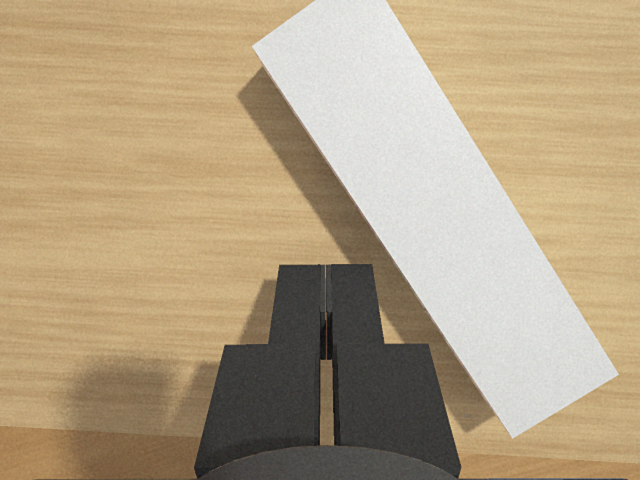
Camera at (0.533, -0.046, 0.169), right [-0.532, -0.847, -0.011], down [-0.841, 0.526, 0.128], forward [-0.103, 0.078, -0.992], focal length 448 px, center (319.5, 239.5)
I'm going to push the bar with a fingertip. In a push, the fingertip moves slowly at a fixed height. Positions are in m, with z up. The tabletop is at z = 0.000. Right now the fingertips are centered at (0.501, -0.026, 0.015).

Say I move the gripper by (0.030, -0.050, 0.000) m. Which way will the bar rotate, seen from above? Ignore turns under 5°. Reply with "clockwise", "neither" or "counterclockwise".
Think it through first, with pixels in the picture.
The push goes from (325, 288) to (405, 137).
In the picture, it goes mostly up.
The center of mass is at (434, 214).
The push's line passes left of the center of mass.
Pushing up, left of the center of mass, turns it clockwise.
Answer: clockwise
